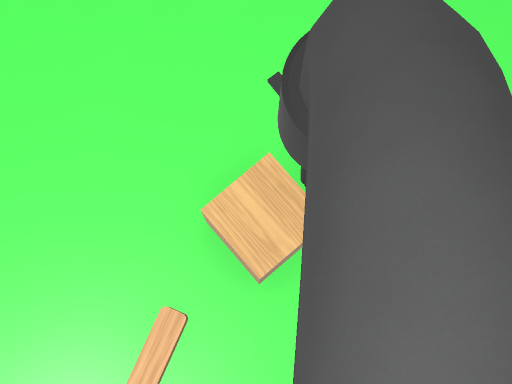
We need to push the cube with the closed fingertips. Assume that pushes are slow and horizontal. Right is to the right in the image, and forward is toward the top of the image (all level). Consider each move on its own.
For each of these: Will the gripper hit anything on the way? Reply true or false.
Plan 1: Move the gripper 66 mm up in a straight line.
false
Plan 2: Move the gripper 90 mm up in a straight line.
false
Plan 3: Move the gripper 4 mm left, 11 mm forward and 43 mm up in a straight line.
false
